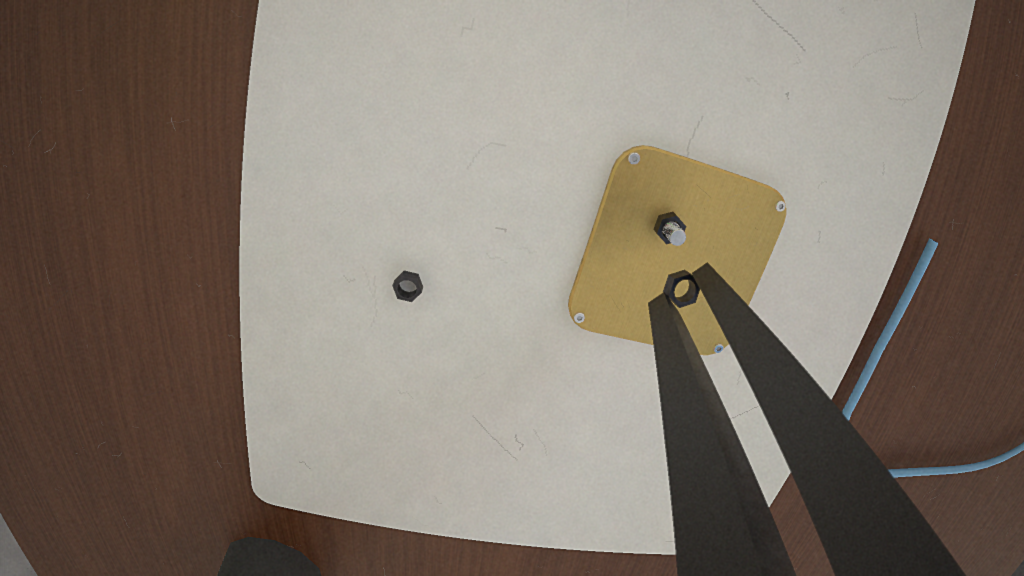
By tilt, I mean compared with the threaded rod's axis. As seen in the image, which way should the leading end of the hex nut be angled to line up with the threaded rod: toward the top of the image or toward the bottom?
top
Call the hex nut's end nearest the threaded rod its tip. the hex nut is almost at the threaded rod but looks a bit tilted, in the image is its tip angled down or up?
its tip is angled down.
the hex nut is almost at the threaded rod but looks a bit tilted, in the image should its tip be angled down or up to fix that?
its tip should be angled up.
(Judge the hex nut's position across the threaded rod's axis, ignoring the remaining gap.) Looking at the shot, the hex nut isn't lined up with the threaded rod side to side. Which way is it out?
Left
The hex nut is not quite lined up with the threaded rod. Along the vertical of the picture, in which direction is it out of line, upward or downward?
Downward
